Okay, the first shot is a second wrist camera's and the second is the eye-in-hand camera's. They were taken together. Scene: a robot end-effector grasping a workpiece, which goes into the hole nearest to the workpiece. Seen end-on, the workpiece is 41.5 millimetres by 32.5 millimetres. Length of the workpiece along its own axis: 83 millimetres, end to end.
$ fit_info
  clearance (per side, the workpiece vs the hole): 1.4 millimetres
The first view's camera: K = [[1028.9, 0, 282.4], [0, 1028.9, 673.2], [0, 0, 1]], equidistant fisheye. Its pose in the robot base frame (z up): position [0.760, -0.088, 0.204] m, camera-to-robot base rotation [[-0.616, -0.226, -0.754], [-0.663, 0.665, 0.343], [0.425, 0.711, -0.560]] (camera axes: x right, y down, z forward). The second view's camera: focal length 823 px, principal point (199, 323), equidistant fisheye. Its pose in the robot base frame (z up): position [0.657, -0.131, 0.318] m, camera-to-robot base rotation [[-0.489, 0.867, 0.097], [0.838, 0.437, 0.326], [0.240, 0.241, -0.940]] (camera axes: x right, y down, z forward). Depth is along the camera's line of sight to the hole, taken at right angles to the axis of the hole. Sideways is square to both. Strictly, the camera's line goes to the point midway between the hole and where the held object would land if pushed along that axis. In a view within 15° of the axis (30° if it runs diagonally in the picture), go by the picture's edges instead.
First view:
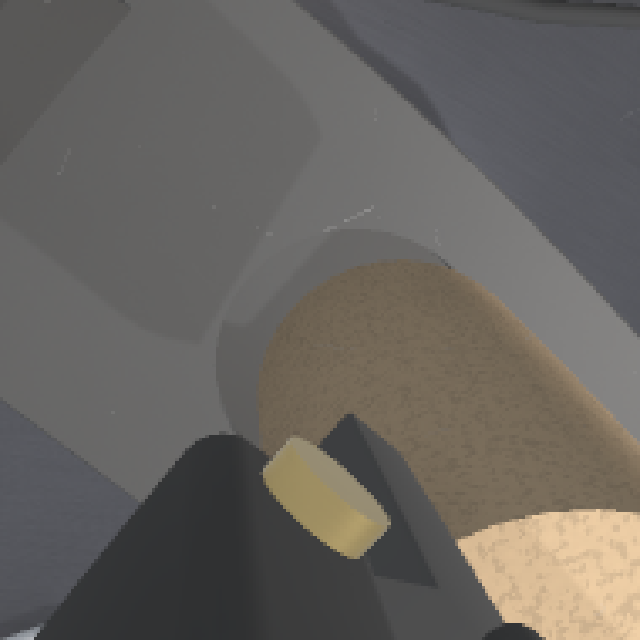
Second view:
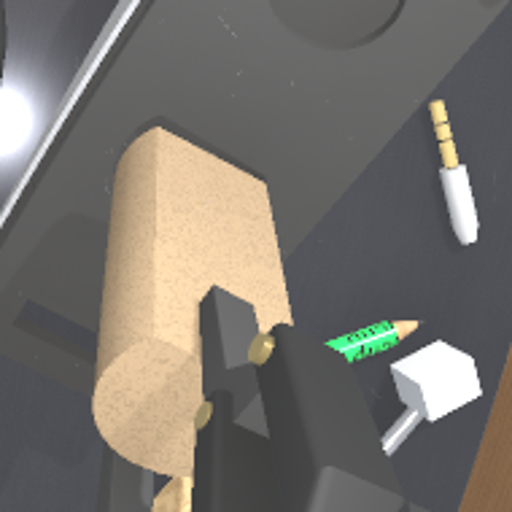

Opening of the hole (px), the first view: (354, 366)
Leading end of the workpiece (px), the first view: (398, 396)
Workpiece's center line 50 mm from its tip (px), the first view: (469, 552)
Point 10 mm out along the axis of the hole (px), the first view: (364, 382)
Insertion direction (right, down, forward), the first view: [-0.08, -0.52, 0.85]
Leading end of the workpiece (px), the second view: (189, 188)
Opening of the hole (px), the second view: (189, 179)
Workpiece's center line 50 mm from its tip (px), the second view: (195, 302)
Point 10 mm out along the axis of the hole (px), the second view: (188, 197)
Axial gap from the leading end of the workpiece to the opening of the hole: 0.013 m
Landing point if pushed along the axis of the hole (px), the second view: (191, 165)
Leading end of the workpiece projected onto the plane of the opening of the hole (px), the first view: (383, 374)

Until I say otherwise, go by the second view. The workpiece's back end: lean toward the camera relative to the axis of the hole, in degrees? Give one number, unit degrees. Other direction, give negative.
-1

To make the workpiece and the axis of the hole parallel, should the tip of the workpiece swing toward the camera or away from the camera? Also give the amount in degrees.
Away, 1°

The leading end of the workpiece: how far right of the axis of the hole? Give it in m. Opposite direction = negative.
0.000

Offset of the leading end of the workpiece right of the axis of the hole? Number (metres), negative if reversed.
0.000

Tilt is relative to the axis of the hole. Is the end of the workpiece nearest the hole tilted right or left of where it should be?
left

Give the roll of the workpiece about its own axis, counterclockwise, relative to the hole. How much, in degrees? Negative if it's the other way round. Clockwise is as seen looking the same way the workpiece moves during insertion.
1

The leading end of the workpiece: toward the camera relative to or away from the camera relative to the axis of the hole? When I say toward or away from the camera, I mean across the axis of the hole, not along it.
Toward

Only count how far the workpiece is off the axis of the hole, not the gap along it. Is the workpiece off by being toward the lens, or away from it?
Toward the lens, 5 mm.

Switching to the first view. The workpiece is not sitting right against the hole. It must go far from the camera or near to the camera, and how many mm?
Near to the camera, by 4 mm.

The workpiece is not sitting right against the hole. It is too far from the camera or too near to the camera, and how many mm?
Too far from the camera, by 4 mm.

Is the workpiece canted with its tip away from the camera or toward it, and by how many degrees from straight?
Tip toward the camera, 2°

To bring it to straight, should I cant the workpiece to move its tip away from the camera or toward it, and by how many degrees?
Tip away from the camera, 2°
